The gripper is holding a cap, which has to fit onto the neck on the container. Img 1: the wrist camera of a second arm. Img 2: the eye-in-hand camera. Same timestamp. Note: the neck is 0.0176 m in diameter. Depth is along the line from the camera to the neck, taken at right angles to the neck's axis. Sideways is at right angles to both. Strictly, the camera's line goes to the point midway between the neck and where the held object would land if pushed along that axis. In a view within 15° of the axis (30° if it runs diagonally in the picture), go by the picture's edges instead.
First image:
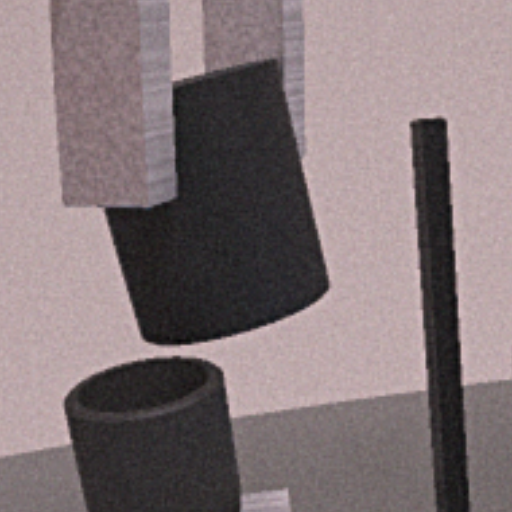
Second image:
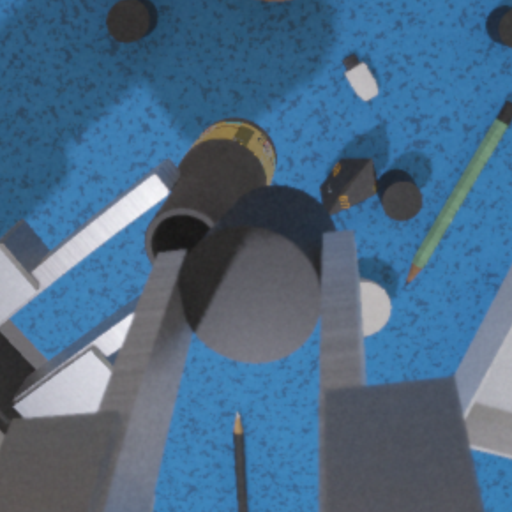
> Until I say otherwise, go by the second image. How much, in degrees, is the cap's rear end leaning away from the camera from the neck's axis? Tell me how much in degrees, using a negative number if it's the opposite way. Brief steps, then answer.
Leading end at (278, 243)
20 mm back along its center line: (258, 279)
If it were straight, that would be at (264, 293)
The difference has a component of 10.4 px towards the camera
At about 5.13 px/mm, that's 10.4 / 5.13 = 2.0 mm
Its rear end leans asin(2.0 / 20) = 6° that way, so its leading end points away from the camera
So: -6
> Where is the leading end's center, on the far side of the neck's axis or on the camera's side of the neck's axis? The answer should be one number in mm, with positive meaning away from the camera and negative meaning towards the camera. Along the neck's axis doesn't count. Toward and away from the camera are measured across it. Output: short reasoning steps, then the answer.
The second image: leading end at (278, 243), neck at (185, 247)
The first image: leading end at (235, 309), neck at (142, 384)
Let g be the gap along the axis, d the offset away from the second image's camera, and s the offset to the right in the second image
s ≈ 16.9 mm
In the second image it looks -9.5 mm out along the axis: 0.49 g + 0.86 d - 0.1 s = -9.5
In the first image it looks 6.8 mm out along the axis: 0.94 g - 0.32 d + 0.12 s = 6.8
Solving: g = 1.7 mm, d = -10.0 mm
So: -10.0
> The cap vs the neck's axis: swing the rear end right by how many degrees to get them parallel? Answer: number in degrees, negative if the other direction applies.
+5
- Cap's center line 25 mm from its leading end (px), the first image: (182, 108)
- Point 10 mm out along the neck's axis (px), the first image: (127, 295)
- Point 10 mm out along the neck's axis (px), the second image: (172, 270)
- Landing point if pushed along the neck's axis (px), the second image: (280, 239)
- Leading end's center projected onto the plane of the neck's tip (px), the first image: (237, 323)
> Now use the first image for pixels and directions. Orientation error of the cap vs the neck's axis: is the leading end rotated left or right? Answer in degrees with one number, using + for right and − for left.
+7
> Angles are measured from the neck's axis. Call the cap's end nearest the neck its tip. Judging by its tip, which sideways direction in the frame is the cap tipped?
Right
